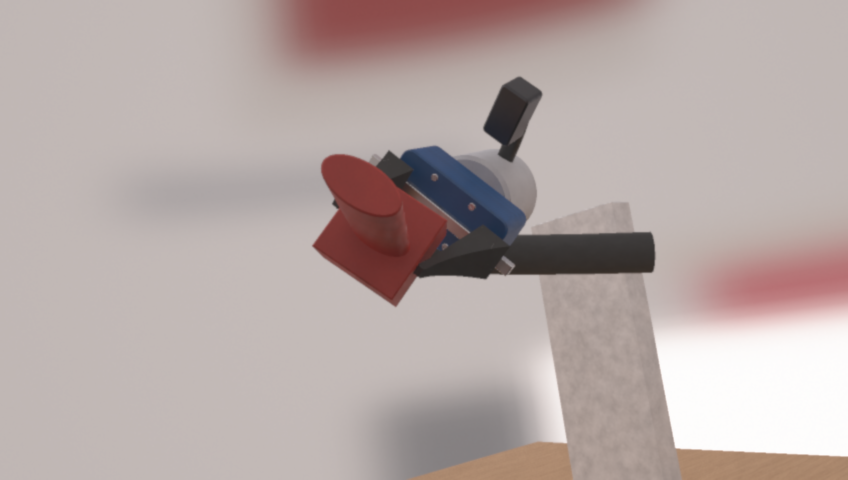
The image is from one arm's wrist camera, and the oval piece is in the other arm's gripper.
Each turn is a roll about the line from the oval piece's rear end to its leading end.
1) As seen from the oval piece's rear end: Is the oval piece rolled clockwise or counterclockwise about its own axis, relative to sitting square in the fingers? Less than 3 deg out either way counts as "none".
Clockwise
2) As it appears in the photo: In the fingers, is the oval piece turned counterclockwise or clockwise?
Counterclockwise
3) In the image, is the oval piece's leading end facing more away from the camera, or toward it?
Toward
